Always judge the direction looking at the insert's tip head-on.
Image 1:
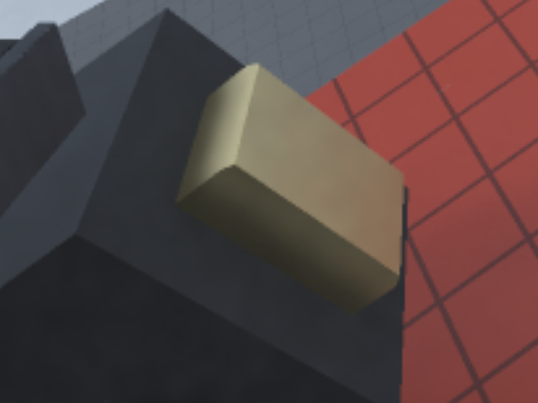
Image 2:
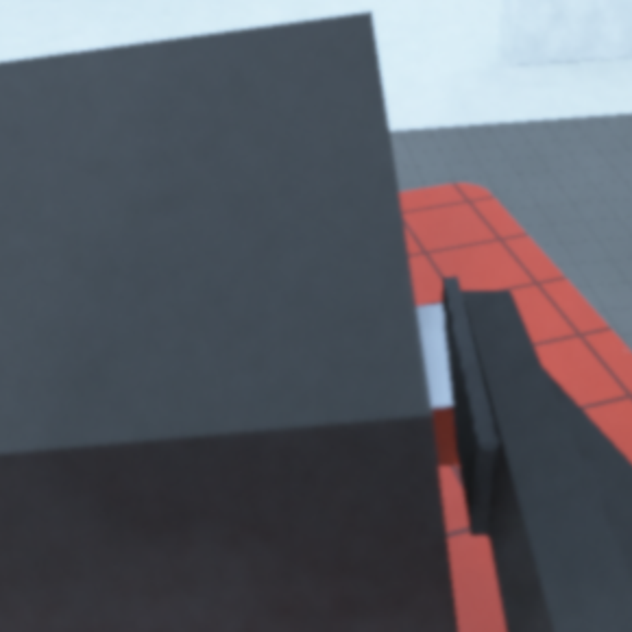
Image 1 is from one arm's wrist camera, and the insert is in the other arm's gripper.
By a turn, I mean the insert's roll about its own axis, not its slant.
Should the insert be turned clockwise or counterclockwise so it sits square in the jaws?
counterclockwise
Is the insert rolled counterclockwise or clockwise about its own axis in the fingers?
clockwise
